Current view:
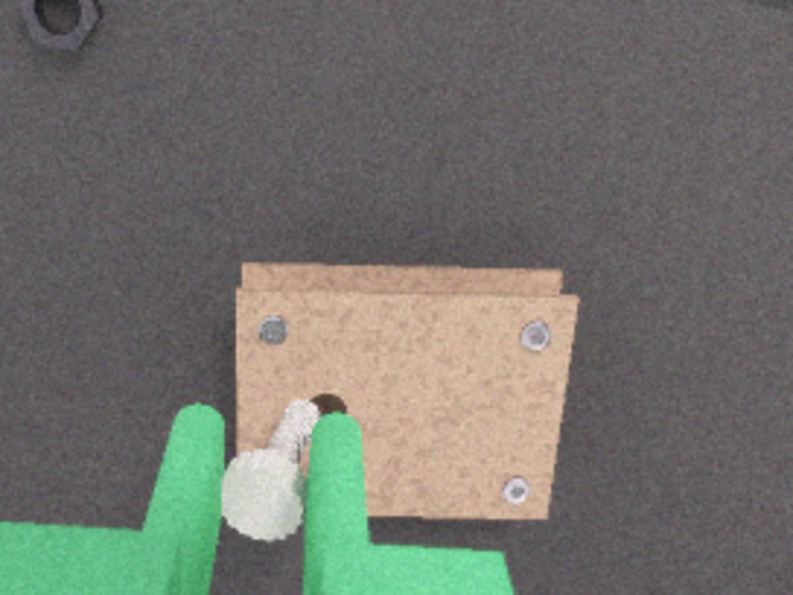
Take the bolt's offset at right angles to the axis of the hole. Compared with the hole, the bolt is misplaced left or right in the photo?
Left
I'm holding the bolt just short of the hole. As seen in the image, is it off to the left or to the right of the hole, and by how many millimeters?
To the left, 3 mm
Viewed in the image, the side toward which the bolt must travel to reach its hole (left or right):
Right
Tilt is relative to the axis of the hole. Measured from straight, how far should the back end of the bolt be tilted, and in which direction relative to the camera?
10.2°, toward the camera
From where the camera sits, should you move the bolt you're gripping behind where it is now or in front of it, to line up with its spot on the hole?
Behind
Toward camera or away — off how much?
3 mm toward the camera.
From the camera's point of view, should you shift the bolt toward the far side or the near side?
The far side
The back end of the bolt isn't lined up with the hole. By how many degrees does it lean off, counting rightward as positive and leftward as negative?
-13.9°
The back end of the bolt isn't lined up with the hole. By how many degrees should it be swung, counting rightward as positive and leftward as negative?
+13.9°
